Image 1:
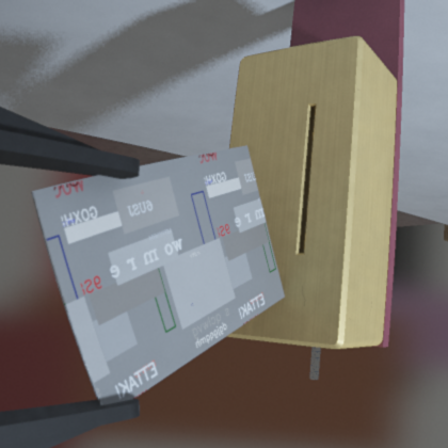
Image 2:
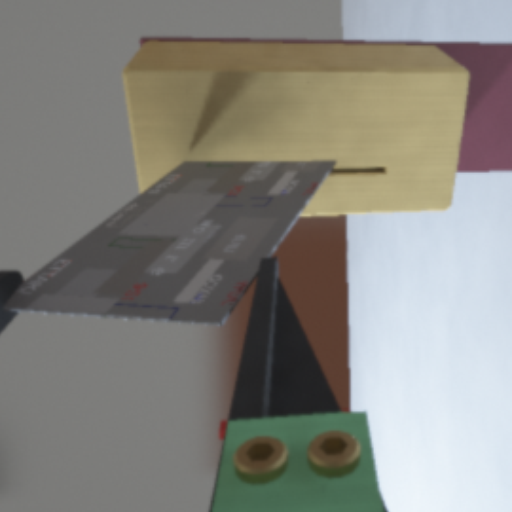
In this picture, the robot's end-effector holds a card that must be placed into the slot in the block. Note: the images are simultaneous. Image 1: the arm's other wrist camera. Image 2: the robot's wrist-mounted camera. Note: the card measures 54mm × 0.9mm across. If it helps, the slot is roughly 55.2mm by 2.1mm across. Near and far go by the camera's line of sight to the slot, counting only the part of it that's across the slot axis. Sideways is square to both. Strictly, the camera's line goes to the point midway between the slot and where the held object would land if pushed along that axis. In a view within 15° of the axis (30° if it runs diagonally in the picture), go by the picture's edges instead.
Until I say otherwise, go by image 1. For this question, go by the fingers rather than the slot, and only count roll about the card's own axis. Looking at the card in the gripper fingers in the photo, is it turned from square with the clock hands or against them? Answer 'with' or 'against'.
against
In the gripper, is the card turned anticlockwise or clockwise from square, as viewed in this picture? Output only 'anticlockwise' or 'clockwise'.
anticlockwise
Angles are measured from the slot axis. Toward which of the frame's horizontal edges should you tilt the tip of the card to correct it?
Toward the bottom edge
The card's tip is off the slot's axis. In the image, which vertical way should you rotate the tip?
Down
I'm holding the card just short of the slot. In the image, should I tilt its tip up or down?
Down
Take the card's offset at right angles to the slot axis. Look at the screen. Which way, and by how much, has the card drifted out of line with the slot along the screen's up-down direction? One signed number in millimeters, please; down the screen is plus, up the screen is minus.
+20 mm
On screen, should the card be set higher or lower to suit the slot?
higher
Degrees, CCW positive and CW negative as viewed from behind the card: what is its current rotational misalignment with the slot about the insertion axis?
8°
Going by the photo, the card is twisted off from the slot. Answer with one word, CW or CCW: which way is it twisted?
CCW
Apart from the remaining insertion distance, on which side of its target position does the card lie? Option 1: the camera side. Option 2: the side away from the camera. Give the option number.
2
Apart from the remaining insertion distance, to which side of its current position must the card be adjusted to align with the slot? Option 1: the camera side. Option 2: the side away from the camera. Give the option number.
1
